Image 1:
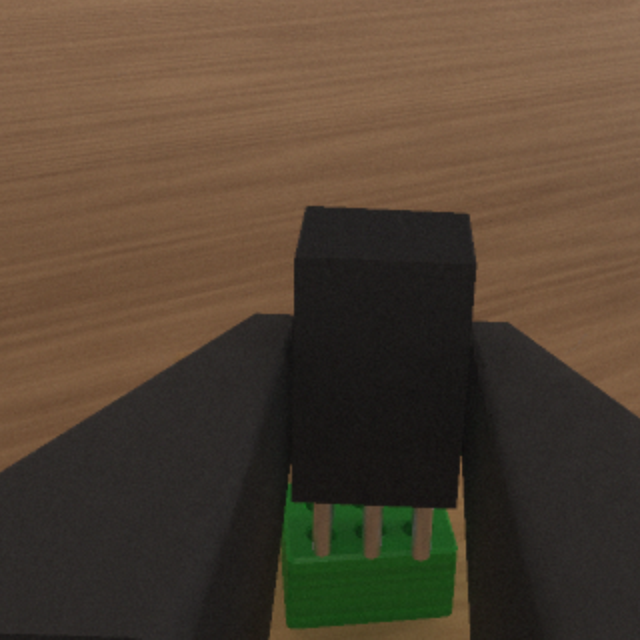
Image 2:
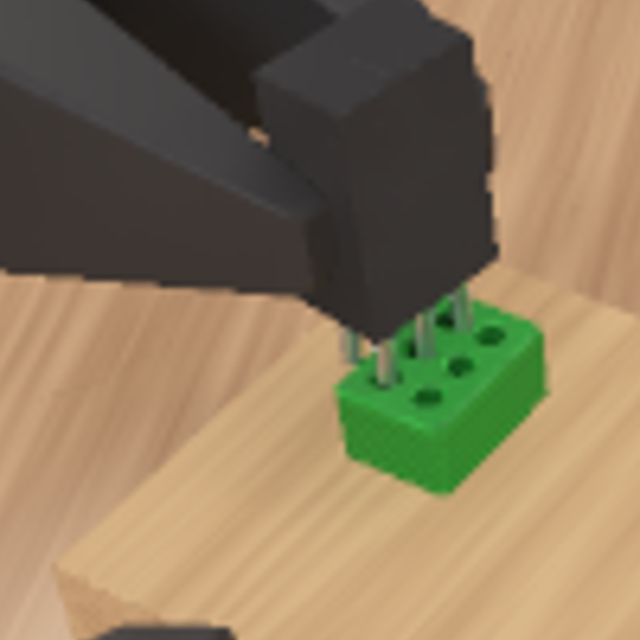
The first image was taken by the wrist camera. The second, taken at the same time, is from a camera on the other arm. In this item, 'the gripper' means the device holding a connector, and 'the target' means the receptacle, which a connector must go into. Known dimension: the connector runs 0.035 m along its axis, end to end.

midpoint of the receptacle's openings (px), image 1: (366, 513)
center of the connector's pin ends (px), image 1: (371, 535)
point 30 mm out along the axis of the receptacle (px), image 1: (378, 265)
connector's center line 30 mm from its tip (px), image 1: (384, 280)
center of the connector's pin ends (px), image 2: (408, 342)
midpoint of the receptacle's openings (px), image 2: (438, 355)
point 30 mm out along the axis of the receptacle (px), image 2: (402, 108)
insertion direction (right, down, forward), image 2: [0.01, 0.77, 0.64]
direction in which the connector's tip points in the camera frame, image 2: [0.01, 0.77, 0.64]
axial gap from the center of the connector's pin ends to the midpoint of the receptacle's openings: 0.2 mm
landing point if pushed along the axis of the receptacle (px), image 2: (408, 343)
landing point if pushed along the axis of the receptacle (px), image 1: (371, 536)
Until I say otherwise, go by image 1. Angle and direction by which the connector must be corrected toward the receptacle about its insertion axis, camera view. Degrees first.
9° counterclockwise
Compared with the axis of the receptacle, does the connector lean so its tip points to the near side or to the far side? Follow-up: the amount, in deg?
0°
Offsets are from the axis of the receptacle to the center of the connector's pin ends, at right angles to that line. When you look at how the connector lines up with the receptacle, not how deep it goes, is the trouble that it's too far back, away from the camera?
No
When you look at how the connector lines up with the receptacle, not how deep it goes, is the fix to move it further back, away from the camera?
Yes
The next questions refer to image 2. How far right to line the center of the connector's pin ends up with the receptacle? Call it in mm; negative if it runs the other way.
2.7
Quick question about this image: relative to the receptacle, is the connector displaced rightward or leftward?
It's displaced leftward.
